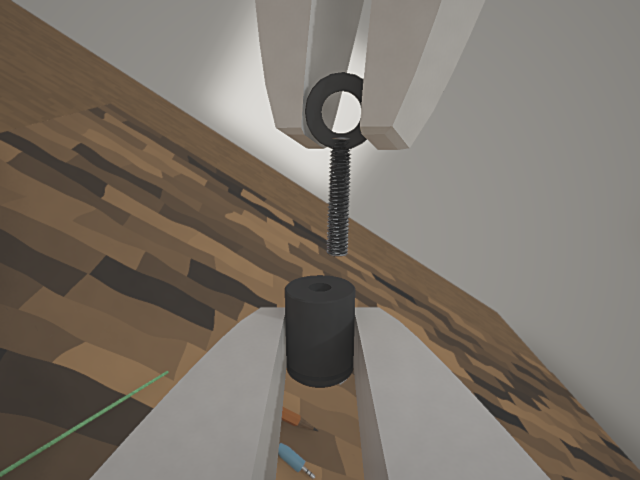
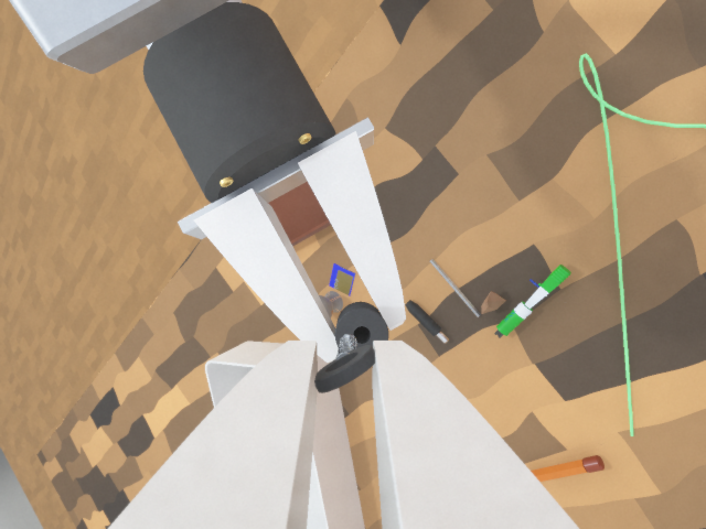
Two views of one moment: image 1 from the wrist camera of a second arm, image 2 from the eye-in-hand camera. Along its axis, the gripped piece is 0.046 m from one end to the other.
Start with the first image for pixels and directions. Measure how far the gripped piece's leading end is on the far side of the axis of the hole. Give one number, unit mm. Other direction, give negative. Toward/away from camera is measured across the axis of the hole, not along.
-2

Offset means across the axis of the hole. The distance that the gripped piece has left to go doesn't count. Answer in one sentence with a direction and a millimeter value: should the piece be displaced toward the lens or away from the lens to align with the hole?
It should be displaced 2 mm away from the lens.

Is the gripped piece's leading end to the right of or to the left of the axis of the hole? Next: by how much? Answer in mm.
Right, 5 mm

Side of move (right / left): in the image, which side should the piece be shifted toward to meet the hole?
Left

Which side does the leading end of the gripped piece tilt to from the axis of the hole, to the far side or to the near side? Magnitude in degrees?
0 degrees

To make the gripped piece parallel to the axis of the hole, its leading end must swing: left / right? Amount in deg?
Right, 1 degree

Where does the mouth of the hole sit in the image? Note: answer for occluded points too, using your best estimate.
(320, 287)

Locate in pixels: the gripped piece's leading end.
(337, 253)

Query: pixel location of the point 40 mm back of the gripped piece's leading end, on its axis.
(342, 99)

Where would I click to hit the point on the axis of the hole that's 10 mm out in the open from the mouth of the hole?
(320, 254)

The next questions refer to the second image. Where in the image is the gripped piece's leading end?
(348, 341)

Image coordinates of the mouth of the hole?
(361, 335)

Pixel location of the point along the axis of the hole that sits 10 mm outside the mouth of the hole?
(362, 339)

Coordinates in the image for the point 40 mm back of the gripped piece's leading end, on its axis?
(344, 370)

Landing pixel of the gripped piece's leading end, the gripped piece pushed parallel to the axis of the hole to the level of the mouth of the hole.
(348, 336)

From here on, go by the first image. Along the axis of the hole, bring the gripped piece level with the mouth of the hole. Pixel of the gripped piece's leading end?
(336, 289)

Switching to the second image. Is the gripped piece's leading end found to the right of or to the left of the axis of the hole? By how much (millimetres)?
Left, 5 mm
